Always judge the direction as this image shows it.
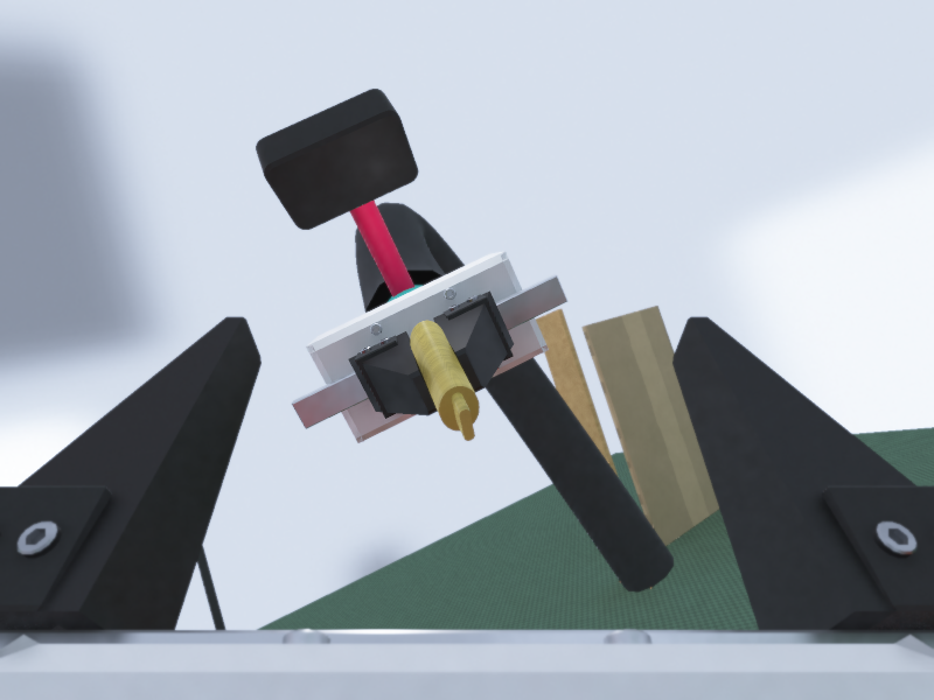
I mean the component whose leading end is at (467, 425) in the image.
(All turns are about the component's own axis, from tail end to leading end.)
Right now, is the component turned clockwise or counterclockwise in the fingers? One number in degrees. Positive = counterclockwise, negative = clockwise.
-11

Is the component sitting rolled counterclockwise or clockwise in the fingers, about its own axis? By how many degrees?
Clockwise, 11 degrees

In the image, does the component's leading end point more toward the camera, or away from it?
Toward
